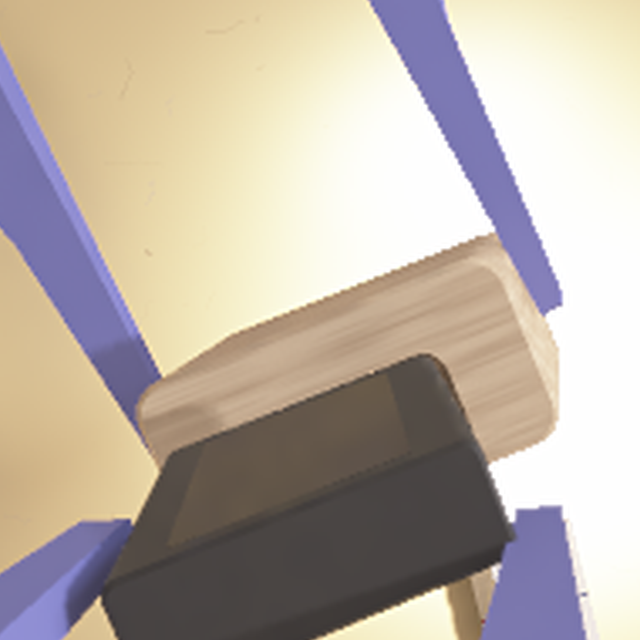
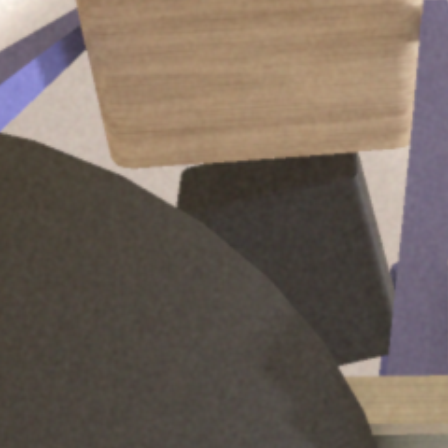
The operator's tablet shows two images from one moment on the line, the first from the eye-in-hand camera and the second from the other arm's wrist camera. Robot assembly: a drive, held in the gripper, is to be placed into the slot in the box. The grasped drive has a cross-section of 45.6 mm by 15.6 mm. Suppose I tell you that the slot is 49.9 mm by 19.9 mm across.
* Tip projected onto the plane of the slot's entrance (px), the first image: (334, 420)
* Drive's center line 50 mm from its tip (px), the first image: (315, 516)
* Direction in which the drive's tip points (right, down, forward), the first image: [-0.22, -0.11, 0.97]
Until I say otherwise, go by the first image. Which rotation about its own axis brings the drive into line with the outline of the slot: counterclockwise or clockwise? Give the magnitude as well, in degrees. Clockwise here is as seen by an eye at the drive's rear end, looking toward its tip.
Counterclockwise, 2 deg
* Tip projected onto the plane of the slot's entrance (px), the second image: (260, 108)
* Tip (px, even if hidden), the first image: (315, 445)
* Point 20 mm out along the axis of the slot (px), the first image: (309, 475)
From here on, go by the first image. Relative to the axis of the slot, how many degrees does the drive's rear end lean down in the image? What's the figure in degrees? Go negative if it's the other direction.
-1
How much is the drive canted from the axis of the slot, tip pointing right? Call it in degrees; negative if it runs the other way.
-9
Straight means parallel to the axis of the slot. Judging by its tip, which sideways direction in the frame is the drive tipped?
Left
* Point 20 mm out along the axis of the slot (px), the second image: (256, 156)
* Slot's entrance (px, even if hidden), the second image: (249, 96)
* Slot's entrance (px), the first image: (328, 449)
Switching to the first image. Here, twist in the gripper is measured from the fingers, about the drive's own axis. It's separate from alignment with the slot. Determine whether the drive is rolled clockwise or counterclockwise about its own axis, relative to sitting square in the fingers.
Counterclockwise
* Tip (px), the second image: (267, 170)
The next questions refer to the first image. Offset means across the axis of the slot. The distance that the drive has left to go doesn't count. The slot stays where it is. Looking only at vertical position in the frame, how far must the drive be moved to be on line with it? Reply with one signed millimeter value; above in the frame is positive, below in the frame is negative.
-5.2 mm
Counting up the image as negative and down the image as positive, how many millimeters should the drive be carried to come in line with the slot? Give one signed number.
+5.2 mm
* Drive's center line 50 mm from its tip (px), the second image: (308, 290)
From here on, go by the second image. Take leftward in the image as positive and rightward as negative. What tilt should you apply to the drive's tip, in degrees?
-9°
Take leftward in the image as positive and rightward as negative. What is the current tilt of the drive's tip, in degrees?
9°
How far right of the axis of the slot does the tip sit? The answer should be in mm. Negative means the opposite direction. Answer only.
2.3
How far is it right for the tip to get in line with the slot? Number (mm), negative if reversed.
-2.3
